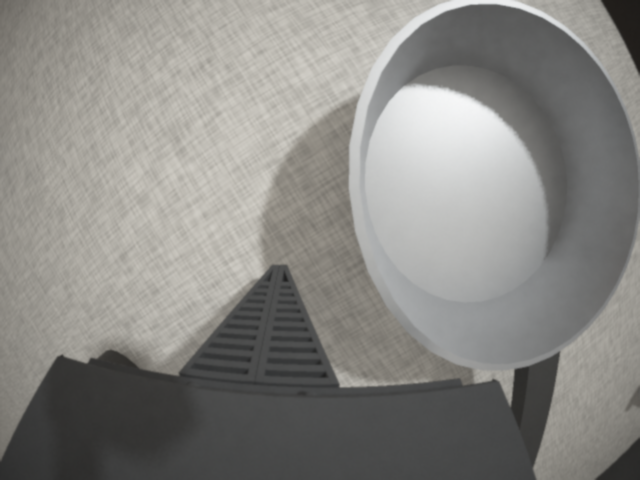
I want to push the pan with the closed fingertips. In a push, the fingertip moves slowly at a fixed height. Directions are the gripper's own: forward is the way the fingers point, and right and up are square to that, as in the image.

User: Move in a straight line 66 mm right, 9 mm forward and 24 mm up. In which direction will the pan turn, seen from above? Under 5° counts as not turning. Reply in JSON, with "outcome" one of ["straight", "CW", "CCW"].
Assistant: {"outcome": "straight"}

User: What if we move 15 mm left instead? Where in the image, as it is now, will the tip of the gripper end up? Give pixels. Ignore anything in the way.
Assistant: (251, 276)

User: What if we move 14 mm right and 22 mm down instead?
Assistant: (310, 309)
